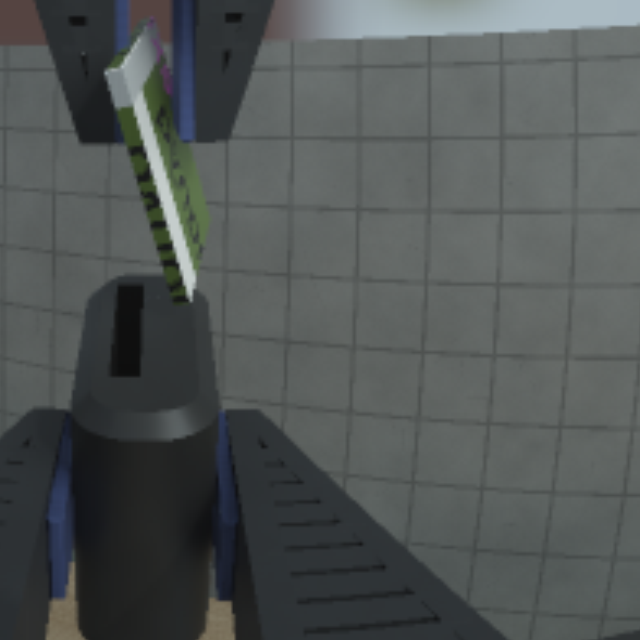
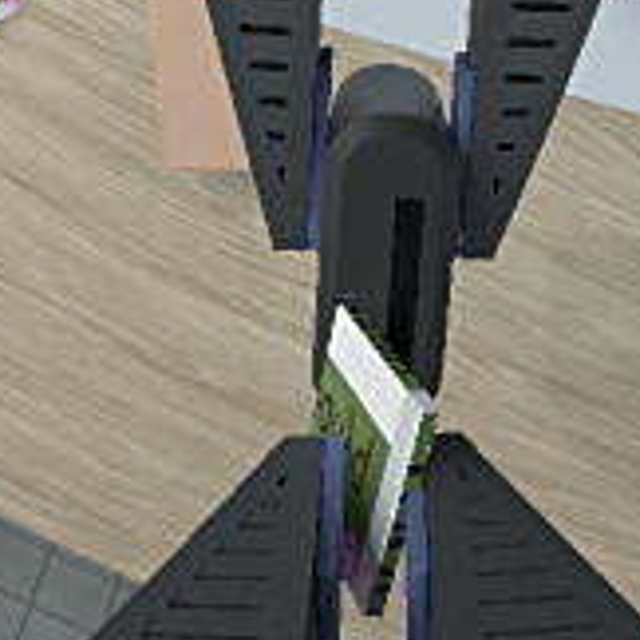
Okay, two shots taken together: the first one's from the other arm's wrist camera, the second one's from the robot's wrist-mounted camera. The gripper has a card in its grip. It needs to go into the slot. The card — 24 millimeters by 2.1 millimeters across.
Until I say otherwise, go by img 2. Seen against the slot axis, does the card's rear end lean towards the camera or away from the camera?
towards
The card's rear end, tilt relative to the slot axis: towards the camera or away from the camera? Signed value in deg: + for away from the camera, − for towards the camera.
-2
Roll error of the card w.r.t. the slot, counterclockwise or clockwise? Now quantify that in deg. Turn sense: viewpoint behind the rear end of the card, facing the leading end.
clockwise, 10°
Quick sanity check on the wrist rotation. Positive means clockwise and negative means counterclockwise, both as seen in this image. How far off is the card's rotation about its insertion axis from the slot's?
10°
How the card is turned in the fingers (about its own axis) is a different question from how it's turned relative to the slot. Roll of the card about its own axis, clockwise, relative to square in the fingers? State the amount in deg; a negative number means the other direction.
14
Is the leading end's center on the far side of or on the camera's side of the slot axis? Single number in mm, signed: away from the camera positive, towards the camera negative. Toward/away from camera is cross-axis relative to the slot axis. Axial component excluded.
11
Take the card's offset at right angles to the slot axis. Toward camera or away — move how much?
11 mm toward the camera.
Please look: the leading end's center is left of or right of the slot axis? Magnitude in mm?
left, 9 mm
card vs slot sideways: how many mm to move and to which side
9 mm, right
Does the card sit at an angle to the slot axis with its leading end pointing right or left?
left
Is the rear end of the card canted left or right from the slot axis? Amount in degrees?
right, 15°
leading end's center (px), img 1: (194, 260)
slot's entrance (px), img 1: (127, 326)
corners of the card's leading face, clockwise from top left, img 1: (196, 222), (210, 220), (190, 304), (174, 306)
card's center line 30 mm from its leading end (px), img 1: (135, 55)
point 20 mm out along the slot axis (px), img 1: (127, 178)
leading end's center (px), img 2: (325, 395)
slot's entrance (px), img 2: (403, 297)
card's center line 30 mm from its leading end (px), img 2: (395, 509)
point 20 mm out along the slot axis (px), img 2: (408, 364)
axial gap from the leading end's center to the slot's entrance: 4 mm
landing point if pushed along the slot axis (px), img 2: (327, 380)
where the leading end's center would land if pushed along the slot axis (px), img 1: (193, 287)
